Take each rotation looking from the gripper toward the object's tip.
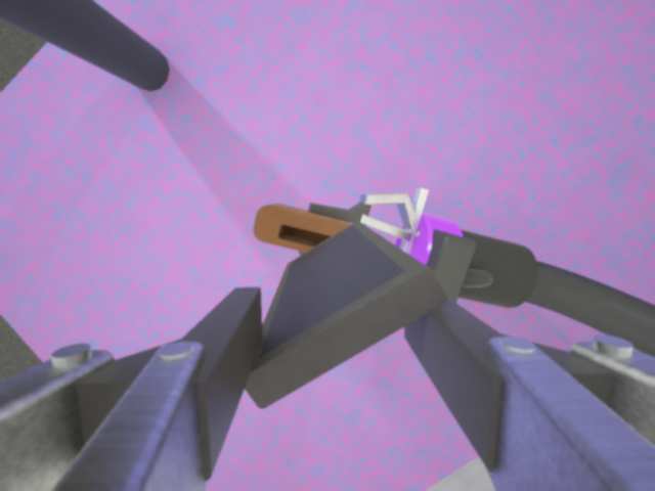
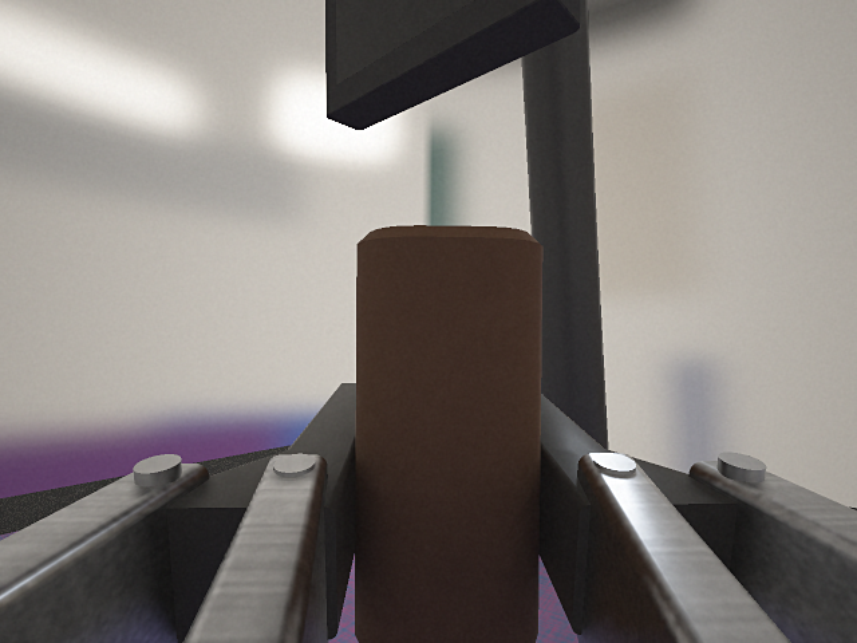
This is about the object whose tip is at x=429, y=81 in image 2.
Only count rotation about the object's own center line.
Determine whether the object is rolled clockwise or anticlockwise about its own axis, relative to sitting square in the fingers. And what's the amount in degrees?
Anticlockwise, 31°
